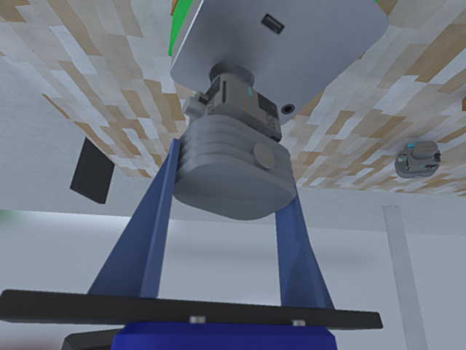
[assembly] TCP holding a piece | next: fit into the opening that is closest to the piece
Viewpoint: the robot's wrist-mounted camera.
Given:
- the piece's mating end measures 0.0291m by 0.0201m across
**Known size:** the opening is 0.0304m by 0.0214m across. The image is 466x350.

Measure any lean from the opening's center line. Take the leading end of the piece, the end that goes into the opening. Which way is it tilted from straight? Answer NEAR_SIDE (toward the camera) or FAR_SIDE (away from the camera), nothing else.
FAR_SIDE
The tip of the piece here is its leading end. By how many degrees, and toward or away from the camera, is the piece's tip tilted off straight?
3 degrees, away from the camera.
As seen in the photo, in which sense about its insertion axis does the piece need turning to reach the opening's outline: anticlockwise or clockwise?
anticlockwise
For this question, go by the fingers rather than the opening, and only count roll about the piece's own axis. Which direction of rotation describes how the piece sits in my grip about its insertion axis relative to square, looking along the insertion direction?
Clockwise
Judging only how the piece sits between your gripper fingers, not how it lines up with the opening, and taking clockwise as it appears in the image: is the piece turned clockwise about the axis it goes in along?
Yes
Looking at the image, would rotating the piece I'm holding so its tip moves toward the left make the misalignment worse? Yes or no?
No
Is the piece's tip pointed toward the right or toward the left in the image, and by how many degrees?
Toward the right, 4°
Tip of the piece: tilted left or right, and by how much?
Right by 4°
